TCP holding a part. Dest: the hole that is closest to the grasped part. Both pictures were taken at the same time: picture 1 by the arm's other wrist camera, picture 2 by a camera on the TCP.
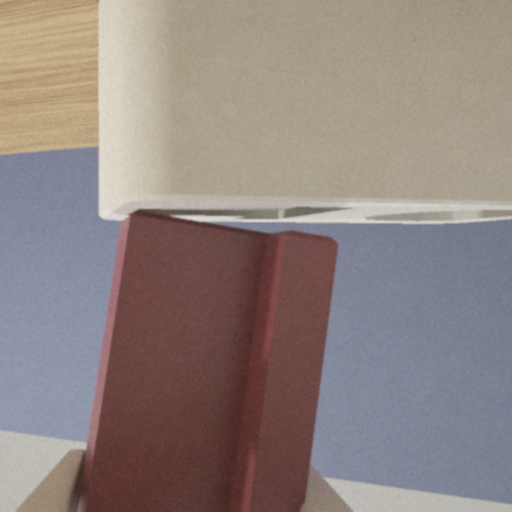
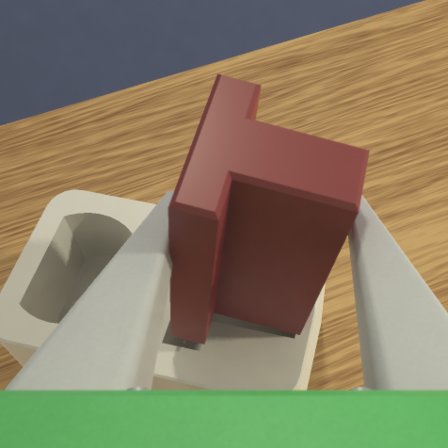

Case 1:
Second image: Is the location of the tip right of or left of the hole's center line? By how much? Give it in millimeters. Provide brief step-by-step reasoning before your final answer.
Tip at (246, 296), hole at (240, 299)
Gap along the axis ≈ 3.2 mm
Pushed straight in, it lands at (247, 301)
Its miss has a component of 6.4 px right
Scale that way ≈ 3.0 px/mm
Offset = 6.4 / 3.0 = 2.1 mm
Answer: right, 2.1 mm

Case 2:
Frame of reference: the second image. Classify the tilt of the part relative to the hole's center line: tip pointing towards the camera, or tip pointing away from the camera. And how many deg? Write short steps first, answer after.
Tip at (246, 296)
50 mm back along its center line: (264, 221)
If it were straight, that would be at (236, 210)
The difference has a component of 12.2 px towards the camera
At about 3.14 px/mm, that's 12.2 / 3.14 = 3.9 mm
Its rear end leans asin(3.9 / 50) = 4° that way, so its tip points away from the camera
Answer: away, 4 deg

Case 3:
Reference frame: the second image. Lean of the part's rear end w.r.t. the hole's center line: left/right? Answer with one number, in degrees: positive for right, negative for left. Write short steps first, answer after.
Tip at (246, 296)
50 mm back along its center line: (264, 221)
If it were straight, that would be at (236, 210)
The difference has a component of 26.4 px right
At about 3.8 px/mm, that's 26.4 / 3.8 = 6.9 mm
Its rear end leans asin(6.9 / 50) = 8° that way, so its tip points left
Answer: +8

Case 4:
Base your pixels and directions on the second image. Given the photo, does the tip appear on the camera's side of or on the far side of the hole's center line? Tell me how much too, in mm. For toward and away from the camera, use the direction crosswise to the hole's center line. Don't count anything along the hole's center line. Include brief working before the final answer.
The second image: tip at (246, 296), hole at (240, 299)
The first image: tip at (215, 228), hole at (225, 213)
Let g be the gap along the axis, d the offset away from the second image's camera, and s the offset to the right in the second image
s ≈ 2.1 mm
In the second image it looks 0.5 mm out along the axis: 0.45 g + 0.89 d - 0.01 s = 0.5
In the first image it looks 3.2 mm out along the axis: 1.0 g + 0.07 d + 0.01 s = 3.2
Solving: g = 3.3 mm, d = -1.1 mm
Answer: camera's side, 1.1 mm

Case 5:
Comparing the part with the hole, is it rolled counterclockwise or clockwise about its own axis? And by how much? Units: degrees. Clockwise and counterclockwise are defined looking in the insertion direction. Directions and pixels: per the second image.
counterclockwise, 1 deg

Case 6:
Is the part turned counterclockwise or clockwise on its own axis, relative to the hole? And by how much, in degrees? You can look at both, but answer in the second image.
counterclockwise, 1 deg

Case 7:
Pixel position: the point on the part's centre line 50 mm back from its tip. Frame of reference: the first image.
(182, 459)

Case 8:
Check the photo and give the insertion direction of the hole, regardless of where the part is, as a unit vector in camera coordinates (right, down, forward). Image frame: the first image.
[0.00, -1.00, 0.01]

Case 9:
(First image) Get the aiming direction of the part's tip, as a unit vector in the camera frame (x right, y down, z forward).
[0.14, -0.99, 0.06]

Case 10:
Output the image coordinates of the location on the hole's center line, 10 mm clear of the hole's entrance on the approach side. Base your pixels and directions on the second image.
(238, 285)

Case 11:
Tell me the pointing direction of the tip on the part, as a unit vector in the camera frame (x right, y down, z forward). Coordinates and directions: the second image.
[-0.14, 0.50, 0.85]

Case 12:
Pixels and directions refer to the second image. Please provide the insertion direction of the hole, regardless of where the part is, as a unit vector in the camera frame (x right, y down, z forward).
[0.01, 0.55, 0.83]

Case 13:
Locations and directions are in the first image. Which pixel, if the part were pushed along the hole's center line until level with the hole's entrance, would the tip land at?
(215, 213)
